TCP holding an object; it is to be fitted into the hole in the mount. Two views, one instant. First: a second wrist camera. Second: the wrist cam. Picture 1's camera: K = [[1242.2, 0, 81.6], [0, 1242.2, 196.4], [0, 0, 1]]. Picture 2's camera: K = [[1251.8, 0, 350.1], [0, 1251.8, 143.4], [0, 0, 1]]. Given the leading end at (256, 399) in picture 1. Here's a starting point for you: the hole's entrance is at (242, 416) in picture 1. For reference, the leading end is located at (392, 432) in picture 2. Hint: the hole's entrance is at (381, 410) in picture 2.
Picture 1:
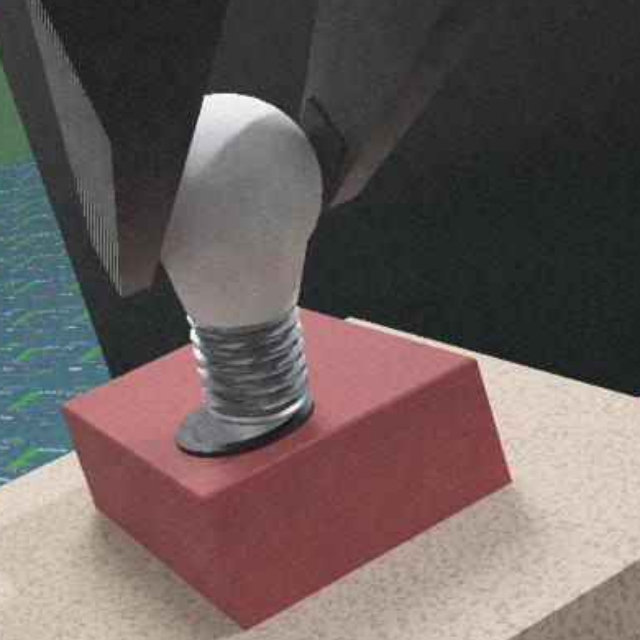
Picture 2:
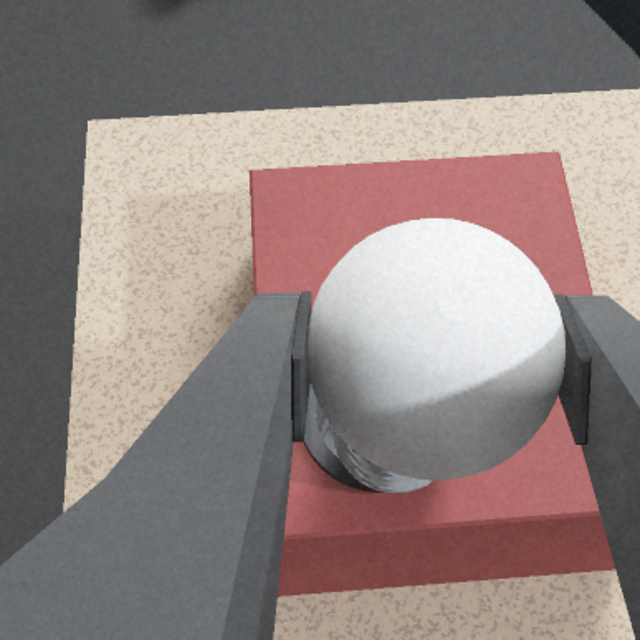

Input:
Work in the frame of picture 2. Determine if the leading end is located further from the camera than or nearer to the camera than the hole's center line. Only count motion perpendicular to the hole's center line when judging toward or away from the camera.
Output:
nearer
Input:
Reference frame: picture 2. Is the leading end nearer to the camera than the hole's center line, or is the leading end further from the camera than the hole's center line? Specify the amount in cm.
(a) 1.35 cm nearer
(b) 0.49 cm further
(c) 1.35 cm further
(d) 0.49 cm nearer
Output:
d
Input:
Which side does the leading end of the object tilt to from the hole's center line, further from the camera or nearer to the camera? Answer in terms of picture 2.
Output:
further
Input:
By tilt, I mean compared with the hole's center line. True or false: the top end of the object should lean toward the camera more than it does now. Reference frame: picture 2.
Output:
False
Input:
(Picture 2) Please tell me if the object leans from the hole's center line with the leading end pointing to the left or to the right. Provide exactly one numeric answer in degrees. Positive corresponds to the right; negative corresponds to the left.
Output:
-6.2
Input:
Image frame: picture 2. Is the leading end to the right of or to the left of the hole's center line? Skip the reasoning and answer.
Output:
right
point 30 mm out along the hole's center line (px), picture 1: (185, 242)
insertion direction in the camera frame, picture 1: [0.32, 0.93, 0.19]
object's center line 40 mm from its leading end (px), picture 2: (442, 331)
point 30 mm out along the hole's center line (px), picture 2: (387, 296)
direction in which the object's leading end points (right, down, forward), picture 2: [-0.10, 0.47, 0.88]
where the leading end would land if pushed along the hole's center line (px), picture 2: (392, 444)
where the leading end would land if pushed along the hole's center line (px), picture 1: (263, 421)
